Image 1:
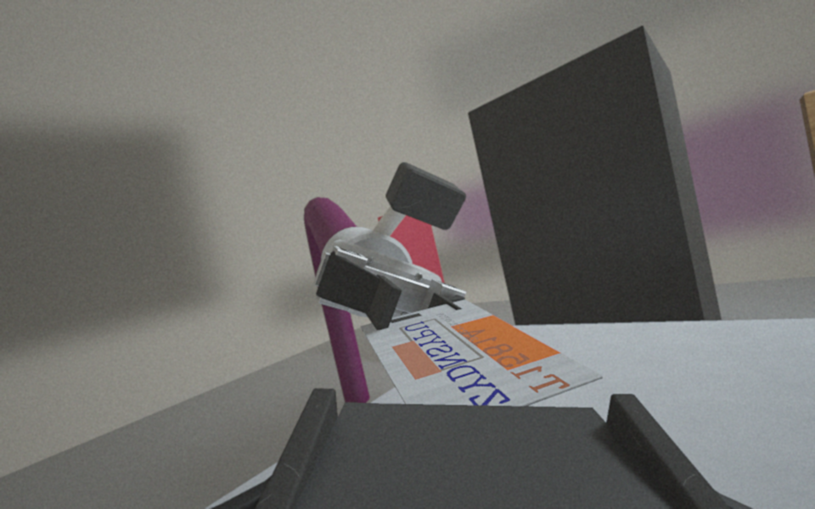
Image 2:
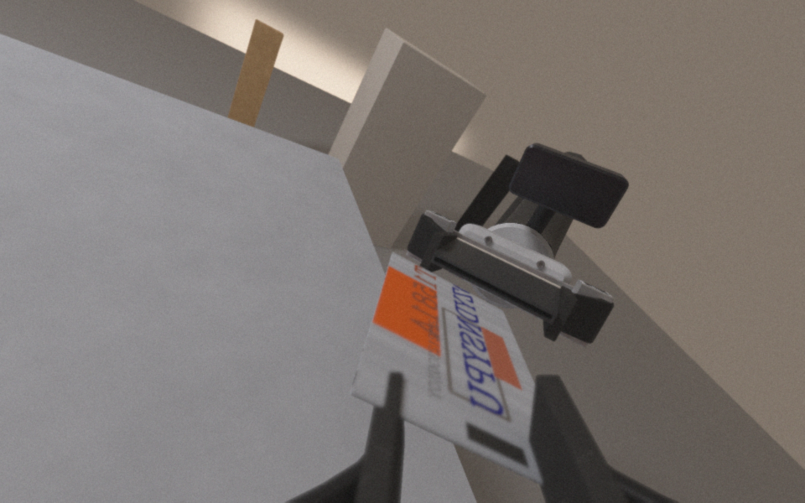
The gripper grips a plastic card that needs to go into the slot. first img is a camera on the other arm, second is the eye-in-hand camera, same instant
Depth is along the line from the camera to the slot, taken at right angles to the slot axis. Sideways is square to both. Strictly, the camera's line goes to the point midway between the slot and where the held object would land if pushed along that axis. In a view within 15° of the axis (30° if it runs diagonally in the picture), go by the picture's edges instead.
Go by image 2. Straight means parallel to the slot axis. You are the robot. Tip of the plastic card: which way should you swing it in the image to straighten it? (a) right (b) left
a

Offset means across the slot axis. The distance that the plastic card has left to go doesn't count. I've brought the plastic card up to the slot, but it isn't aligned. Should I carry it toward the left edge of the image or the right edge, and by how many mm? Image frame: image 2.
The right edge, 15.7 mm

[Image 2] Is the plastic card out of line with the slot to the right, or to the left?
left

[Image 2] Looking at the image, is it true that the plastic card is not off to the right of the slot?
Yes

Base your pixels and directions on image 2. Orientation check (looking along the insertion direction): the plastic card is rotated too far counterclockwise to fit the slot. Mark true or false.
False

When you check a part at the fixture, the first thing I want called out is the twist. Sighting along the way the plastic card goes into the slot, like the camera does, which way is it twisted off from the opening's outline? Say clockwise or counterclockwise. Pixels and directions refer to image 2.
clockwise

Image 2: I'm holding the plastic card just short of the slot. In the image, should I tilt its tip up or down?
Down

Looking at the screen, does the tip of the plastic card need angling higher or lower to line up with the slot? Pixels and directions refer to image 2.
Lower

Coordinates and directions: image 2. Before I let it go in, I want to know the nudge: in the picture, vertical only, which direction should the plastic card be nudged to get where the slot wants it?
Down

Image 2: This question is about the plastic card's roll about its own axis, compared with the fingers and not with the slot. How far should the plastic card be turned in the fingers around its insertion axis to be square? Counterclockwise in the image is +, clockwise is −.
29°

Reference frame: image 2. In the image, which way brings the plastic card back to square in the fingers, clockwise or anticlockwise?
anticlockwise
